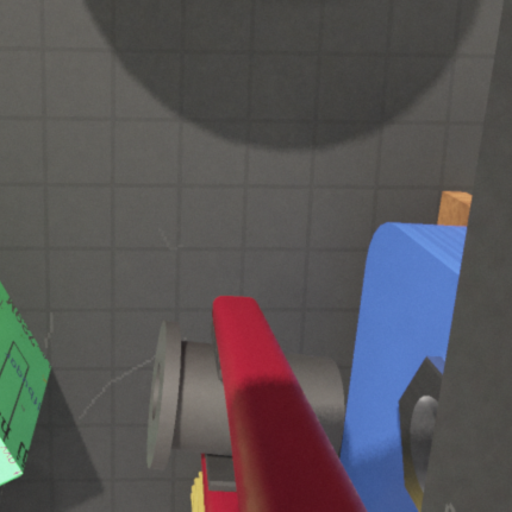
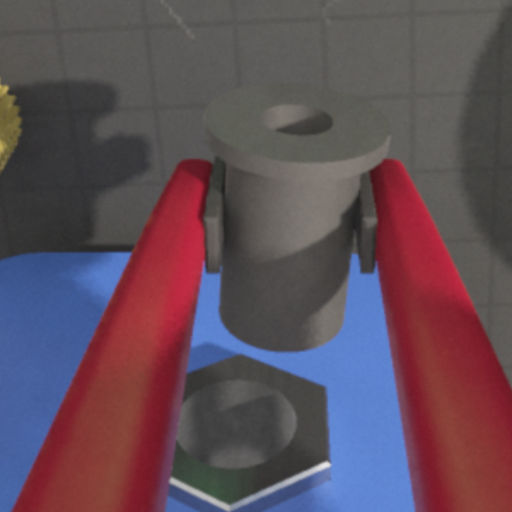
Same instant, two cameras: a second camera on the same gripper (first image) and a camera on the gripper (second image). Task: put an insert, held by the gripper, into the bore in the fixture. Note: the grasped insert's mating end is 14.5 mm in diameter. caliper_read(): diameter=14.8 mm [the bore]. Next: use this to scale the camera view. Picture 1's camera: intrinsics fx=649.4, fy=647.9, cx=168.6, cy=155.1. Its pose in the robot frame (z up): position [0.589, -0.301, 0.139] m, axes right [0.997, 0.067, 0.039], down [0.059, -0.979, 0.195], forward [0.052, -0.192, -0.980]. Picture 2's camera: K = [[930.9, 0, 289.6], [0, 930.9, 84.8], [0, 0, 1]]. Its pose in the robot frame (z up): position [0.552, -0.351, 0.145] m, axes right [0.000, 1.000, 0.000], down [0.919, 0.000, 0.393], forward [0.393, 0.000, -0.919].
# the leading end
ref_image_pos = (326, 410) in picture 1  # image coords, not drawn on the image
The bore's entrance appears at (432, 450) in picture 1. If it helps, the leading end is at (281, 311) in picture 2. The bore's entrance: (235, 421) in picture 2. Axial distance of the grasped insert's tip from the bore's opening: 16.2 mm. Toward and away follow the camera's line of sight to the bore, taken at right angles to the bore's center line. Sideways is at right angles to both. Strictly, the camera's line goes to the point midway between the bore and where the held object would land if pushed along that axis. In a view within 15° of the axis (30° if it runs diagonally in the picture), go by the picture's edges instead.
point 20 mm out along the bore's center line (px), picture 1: (296, 445)
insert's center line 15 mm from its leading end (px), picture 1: (222, 398)
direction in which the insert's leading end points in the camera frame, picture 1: [0.99, 0.13, 0.06]
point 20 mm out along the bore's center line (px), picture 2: (231, 284)
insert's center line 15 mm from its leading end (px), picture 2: (291, 198)
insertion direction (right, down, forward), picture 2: [0.00, 0.92, 0.39]
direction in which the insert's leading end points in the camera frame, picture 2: [-0.07, 0.92, 0.39]
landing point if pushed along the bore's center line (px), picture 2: (282, 420)
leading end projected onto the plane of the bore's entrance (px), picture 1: (437, 414)

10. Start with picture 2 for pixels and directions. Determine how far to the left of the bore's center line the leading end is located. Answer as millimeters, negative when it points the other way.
-6

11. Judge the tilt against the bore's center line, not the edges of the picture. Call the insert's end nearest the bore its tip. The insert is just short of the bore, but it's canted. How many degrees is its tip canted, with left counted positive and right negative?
+4°
